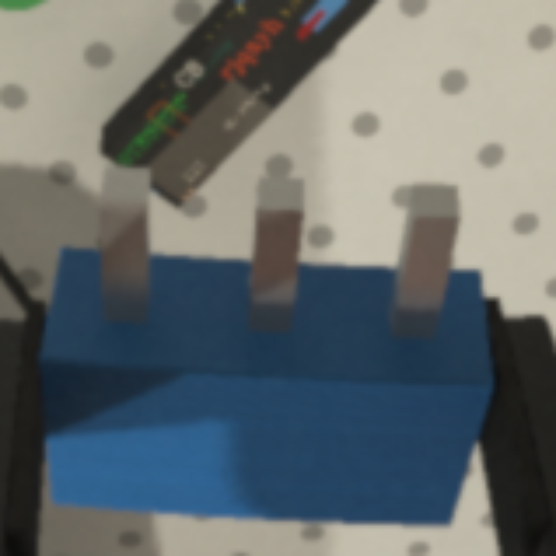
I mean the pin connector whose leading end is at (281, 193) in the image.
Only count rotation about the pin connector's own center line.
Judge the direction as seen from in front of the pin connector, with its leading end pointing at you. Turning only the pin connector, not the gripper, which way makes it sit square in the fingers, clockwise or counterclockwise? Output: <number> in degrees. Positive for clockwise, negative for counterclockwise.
-4.7
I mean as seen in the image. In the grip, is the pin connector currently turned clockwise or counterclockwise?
Clockwise
